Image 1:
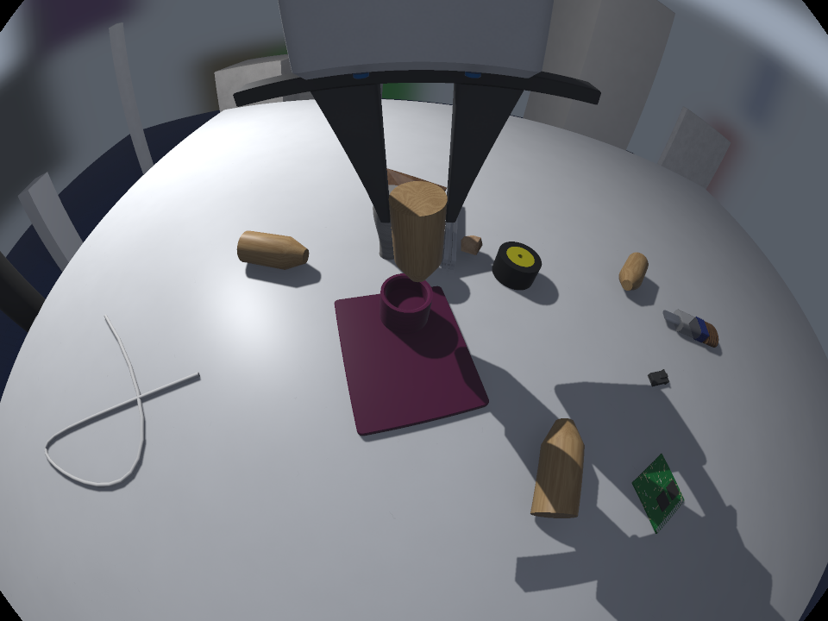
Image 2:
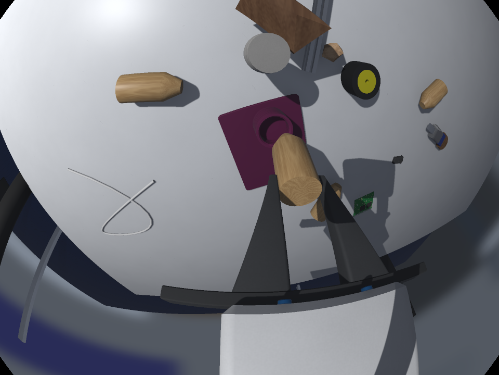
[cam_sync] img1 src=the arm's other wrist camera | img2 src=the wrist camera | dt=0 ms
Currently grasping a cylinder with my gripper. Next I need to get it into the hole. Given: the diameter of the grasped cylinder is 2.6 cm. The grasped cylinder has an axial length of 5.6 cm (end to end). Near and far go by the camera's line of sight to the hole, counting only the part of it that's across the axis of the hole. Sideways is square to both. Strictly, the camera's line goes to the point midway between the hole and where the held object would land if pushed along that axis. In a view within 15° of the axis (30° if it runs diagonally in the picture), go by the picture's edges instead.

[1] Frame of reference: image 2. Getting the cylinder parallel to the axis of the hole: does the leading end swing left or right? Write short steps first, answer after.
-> Leading end at (286, 139)
50 mm back along its center line: (298, 185)
If it were straight, that would be at (310, 176)
The difference has a component of 14.4 px left
At about 1.69 px/mm, that's 14.4 / 1.69 = 8.5 mm
Its tail end leans asin(8.5 / 50) = 10° that way, so its leading end points right
Answer: Left

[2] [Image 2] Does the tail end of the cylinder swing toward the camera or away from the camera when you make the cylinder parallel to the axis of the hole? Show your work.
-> If it were straight, the cylinder would be seen about 31° from end-on
It's seen about 34° from end-on
Its tail end leans 34 - 31 = 3° away from the camera, so its leading end points toward the camera
Answer: Toward

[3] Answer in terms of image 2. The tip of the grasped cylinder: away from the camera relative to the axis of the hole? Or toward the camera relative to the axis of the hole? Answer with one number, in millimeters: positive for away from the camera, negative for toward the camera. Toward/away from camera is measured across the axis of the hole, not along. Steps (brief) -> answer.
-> Image 2: leading end at (286, 139), hole at (275, 131)
Image 1: leading end at (418, 274), hole at (406, 291)
Let g be the gap along the axis, d the offset away from image 2's camera, and s the offset to the right in image 2
s ≈ 4.2 mm
In image 2 it looks 9.8 mm out along the axis: 0.45 g + 0.89 d - 0.03 s = 9.8
In image 1 it looks 11.1 mm out along the axis: 0.67 g - 0.57 d + 0.47 s = 11.1
Solving: g = 16.2 mm, d = 3.0 mm
Answer: 3.0
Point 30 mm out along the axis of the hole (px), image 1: (411, 255)
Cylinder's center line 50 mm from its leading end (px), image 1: (418, 207)
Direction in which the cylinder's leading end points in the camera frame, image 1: [0.02, 0.52, 0.86]
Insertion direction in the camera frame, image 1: [-0.11, 0.62, 0.78]
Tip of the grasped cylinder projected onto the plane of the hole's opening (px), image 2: (280, 131)
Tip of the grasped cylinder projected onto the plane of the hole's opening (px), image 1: (415, 292)
